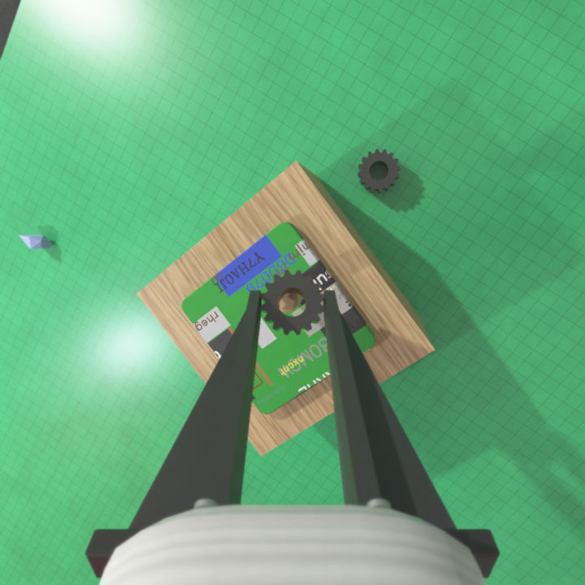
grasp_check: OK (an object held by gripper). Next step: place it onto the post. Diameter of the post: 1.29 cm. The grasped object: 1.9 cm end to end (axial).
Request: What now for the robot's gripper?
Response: Swing the object's back end 10 deg to the left and 18 deg toward the bottom of the picture, pivoting on its leading end. Shift the object 4.7 mm to the left and 1.3 mm toward the top of the picture. Then push it straight on.
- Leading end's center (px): (292, 305)
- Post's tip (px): (285, 300)
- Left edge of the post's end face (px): (276, 300)
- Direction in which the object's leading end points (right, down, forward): [0.00, 0.12, 0.99]
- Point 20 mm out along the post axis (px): (276, 309)
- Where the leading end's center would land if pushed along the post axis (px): (294, 303)
